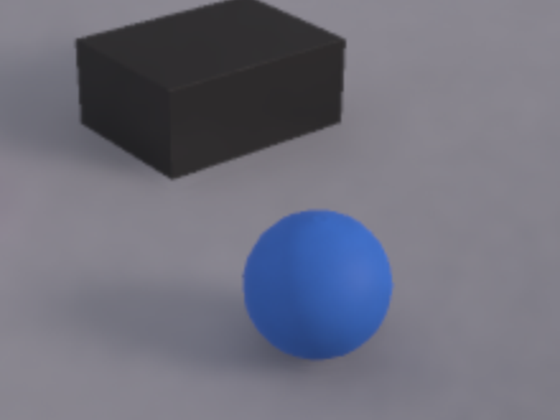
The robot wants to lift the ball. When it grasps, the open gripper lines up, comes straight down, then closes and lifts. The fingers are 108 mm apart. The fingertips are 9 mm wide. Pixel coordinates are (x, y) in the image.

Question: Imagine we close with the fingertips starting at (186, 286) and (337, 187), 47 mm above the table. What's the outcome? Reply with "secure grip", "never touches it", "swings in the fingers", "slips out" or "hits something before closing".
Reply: slips out
